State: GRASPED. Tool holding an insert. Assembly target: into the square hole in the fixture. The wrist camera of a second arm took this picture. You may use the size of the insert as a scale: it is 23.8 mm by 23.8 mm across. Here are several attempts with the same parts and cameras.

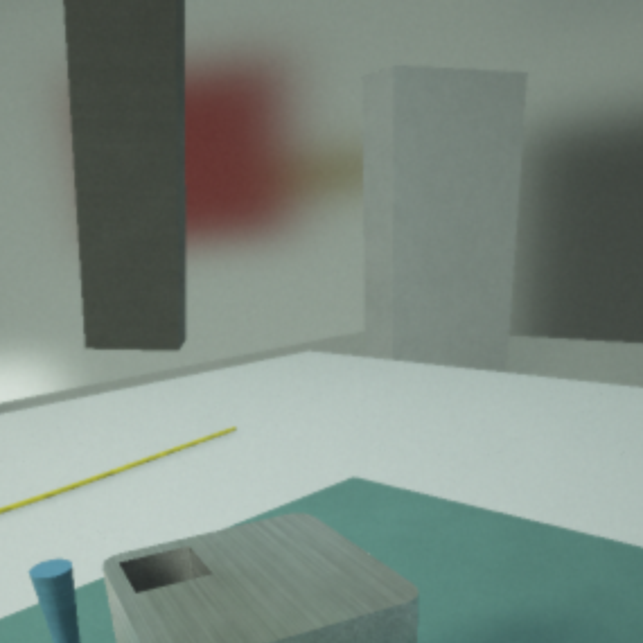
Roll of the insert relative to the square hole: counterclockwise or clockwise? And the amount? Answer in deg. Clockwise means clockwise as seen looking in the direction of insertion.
22 degrees clockwise
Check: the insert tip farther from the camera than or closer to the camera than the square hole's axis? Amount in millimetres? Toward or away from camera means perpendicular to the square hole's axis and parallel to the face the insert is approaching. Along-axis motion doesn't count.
1.1 mm closer
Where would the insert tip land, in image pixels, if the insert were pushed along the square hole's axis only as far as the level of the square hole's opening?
[170, 568]

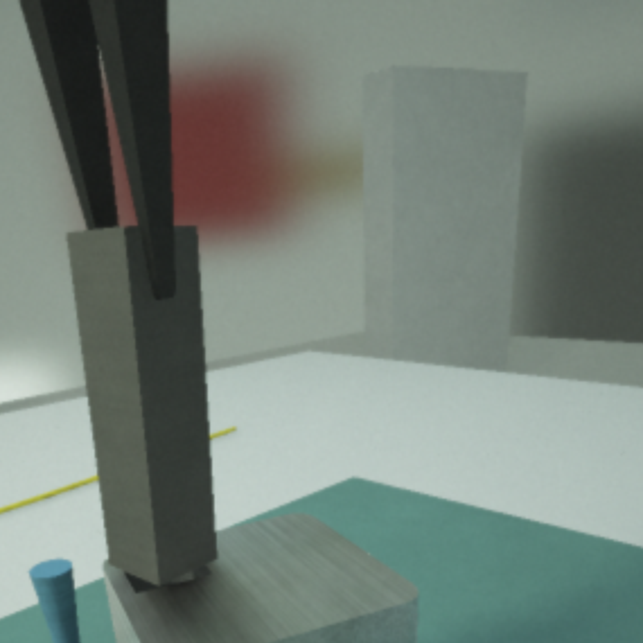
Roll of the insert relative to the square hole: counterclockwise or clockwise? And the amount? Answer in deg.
26 degrees counterclockwise
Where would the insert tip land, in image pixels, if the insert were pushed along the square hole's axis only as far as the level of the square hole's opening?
[164, 568]

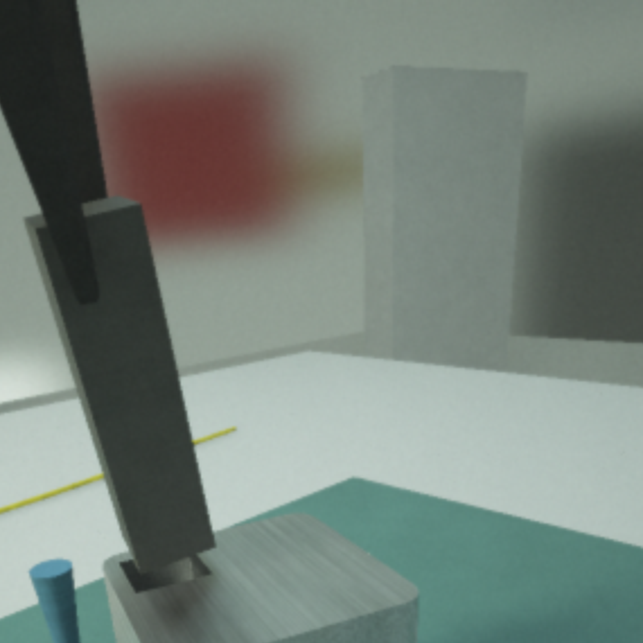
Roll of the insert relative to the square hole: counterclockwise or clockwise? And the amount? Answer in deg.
1 degree clockwise
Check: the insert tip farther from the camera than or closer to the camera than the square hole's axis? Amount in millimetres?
1.1 mm farther
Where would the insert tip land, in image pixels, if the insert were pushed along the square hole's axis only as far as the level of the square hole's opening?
[171, 565]

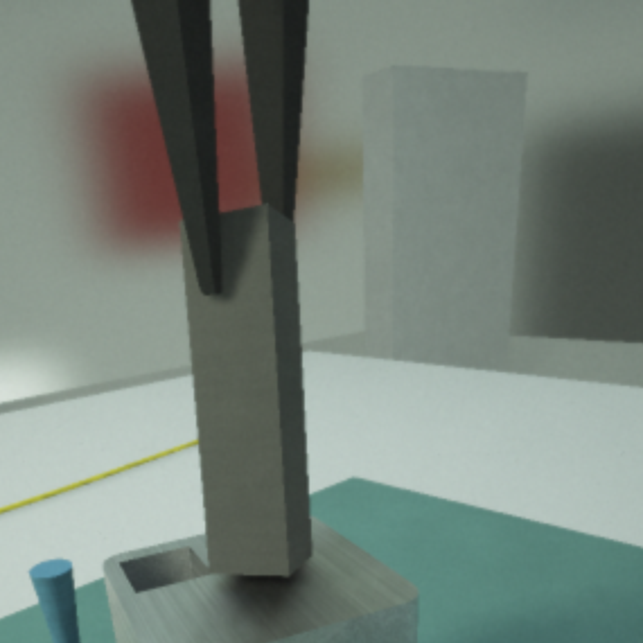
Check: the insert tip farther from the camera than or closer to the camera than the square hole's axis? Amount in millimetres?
12.1 mm closer
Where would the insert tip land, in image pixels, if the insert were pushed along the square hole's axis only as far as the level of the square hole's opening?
[263, 574]

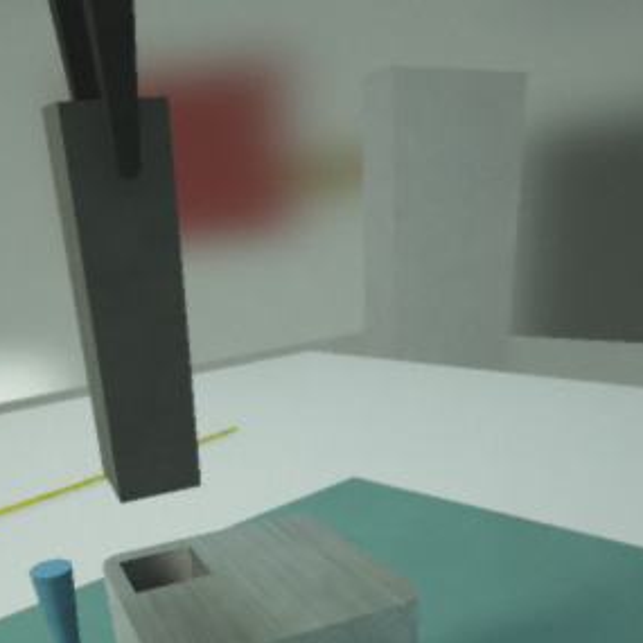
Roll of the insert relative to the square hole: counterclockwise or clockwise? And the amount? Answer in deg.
0 degrees
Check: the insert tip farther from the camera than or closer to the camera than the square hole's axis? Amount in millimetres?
1.9 mm farther
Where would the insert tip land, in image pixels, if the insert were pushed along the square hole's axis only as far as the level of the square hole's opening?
[163, 565]

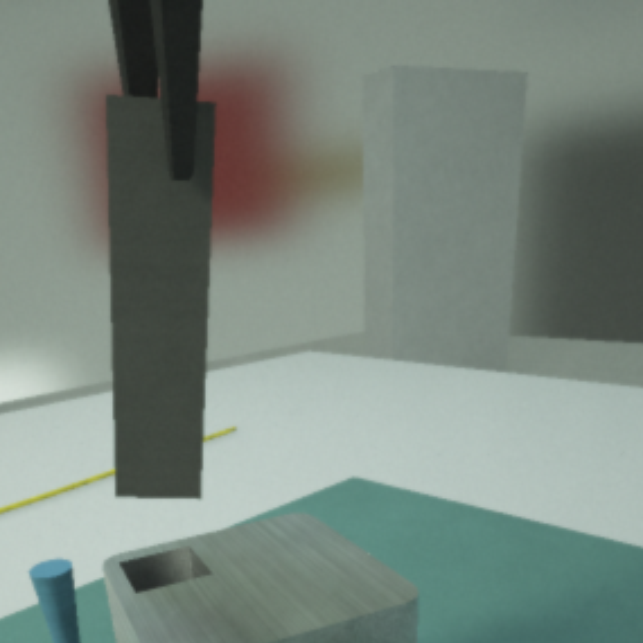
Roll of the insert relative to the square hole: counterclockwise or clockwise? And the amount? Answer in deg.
16 degrees clockwise
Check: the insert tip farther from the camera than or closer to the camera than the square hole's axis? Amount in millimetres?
0.9 mm closer
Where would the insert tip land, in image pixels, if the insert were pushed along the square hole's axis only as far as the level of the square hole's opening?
[171, 568]

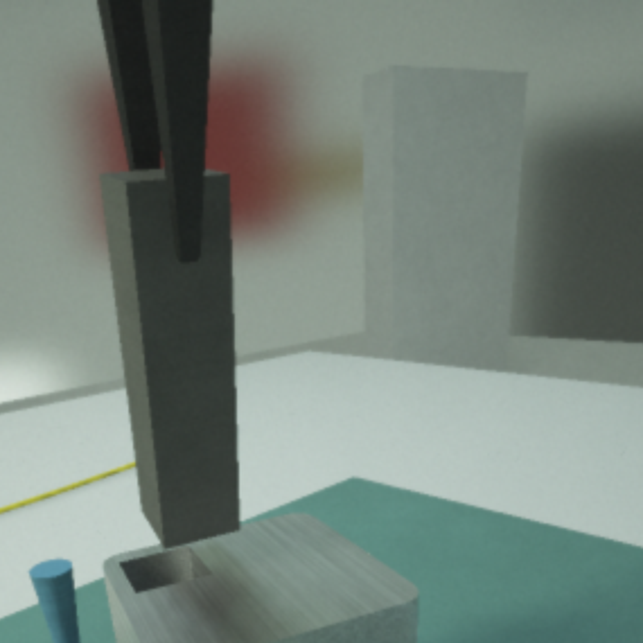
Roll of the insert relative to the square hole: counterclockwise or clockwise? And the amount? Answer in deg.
1 degree counterclockwise
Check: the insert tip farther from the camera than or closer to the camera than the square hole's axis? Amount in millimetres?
1.9 mm farther
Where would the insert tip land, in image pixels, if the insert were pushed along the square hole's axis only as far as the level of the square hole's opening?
[194, 561]

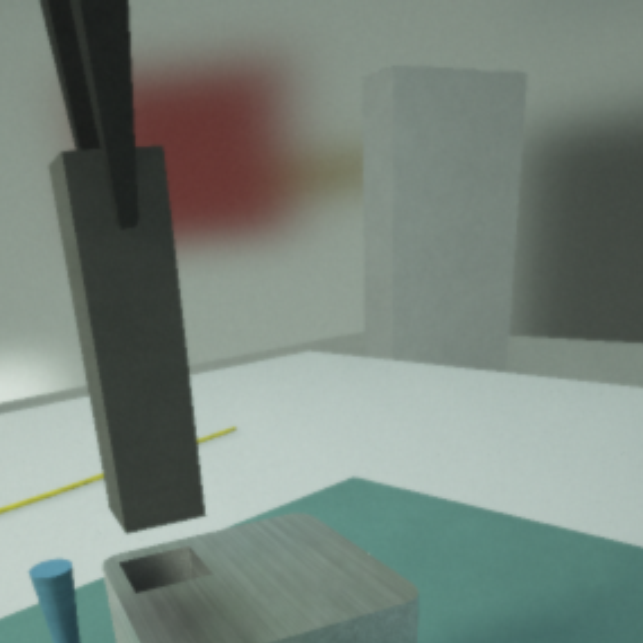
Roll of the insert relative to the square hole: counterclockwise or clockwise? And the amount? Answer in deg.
0 degrees
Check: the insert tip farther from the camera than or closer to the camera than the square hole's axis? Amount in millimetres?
0.0 mm
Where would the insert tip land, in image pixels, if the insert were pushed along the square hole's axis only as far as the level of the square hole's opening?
[164, 568]
